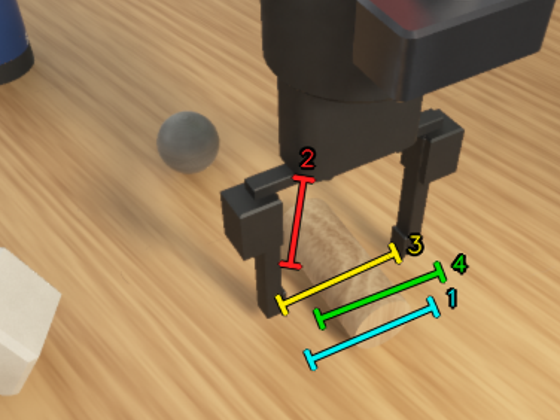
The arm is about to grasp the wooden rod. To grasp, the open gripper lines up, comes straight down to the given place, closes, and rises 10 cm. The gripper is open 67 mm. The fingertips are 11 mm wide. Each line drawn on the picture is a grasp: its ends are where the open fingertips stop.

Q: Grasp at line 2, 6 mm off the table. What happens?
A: A finger hits the wooden rod on the way in.
